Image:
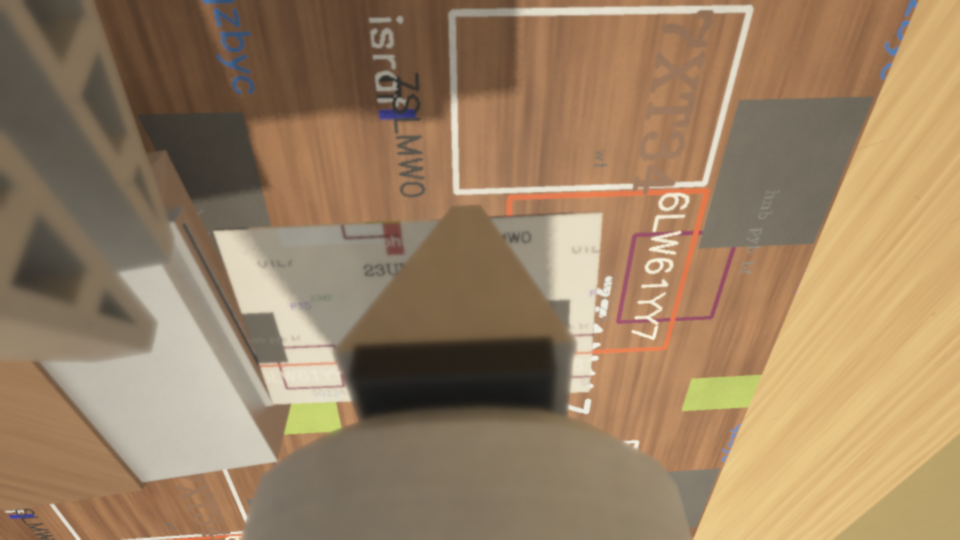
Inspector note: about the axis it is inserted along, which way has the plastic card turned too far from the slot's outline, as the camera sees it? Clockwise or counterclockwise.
clockwise
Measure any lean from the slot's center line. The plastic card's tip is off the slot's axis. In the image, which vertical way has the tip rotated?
Up
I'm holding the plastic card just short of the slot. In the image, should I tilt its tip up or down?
Down
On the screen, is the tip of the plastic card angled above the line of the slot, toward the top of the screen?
Yes
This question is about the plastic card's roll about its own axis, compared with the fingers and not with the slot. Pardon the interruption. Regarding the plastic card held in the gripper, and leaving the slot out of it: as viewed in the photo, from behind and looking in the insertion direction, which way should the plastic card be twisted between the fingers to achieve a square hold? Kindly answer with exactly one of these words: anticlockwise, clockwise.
anticlockwise
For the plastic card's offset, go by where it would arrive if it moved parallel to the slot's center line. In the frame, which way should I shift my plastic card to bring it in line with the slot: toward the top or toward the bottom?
top
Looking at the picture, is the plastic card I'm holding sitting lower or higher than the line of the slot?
lower
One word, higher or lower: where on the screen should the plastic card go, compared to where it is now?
higher
